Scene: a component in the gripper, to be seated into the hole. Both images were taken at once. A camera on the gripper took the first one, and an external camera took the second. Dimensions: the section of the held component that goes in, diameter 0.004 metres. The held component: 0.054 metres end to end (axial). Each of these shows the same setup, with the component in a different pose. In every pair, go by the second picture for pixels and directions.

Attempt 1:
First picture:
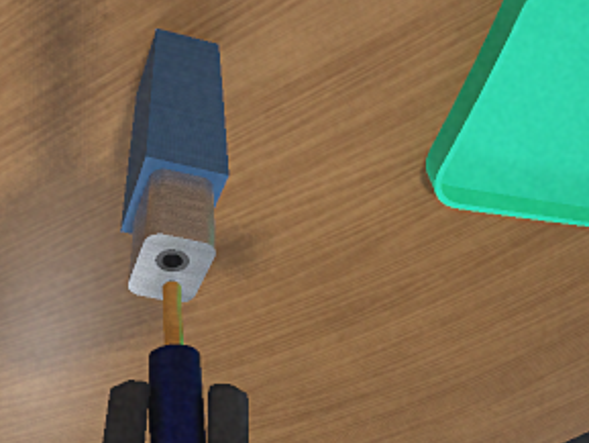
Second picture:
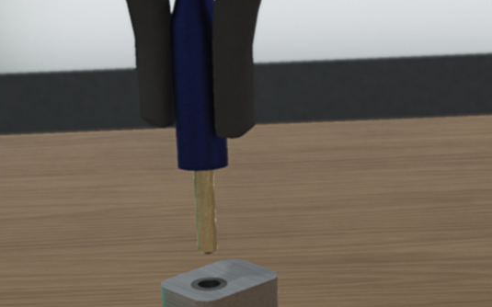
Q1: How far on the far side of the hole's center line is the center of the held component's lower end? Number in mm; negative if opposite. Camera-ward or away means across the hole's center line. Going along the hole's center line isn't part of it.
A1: 0.0
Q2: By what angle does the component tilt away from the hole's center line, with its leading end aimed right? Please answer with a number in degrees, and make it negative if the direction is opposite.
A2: 1
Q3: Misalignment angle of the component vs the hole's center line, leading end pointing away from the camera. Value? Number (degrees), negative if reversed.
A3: -5

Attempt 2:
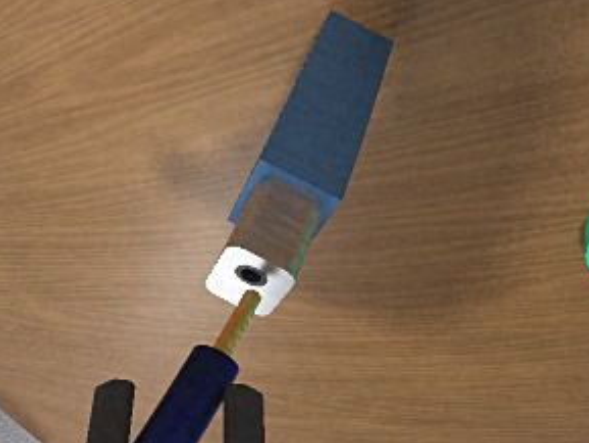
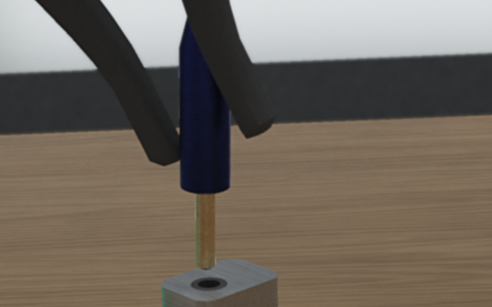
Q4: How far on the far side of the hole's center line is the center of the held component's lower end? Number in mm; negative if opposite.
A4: 2.7
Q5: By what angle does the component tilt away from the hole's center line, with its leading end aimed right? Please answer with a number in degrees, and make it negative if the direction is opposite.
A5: -2
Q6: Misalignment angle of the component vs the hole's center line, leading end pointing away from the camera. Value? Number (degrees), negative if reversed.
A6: 4

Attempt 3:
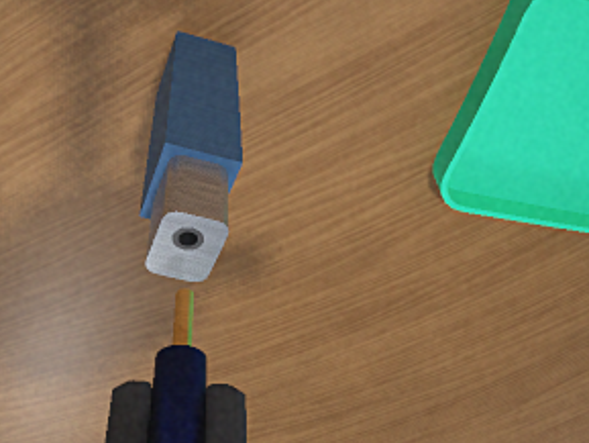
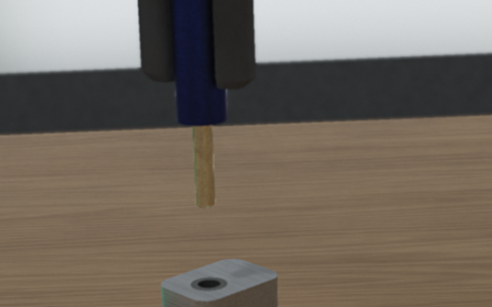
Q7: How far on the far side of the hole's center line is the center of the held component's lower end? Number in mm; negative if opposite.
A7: 0.0
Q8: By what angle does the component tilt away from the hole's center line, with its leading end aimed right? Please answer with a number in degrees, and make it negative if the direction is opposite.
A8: 0
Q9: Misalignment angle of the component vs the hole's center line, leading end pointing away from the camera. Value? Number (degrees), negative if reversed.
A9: 0

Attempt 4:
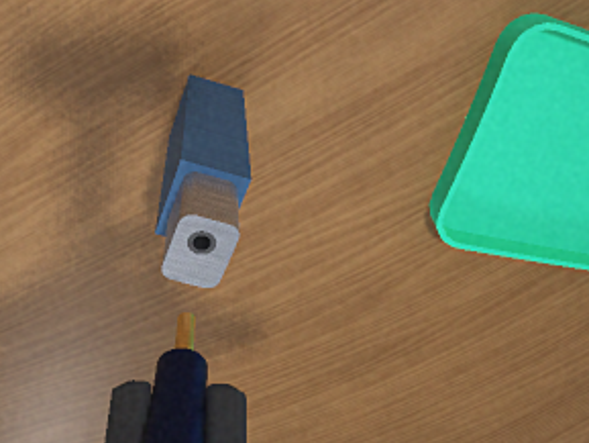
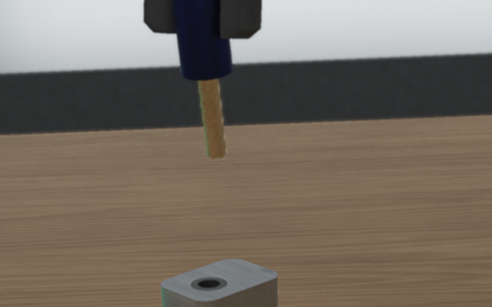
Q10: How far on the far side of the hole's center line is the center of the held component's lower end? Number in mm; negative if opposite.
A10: -0.6
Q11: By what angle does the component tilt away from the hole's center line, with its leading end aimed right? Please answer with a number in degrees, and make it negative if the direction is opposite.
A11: 4
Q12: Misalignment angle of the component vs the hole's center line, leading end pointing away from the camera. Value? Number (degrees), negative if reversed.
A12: 7
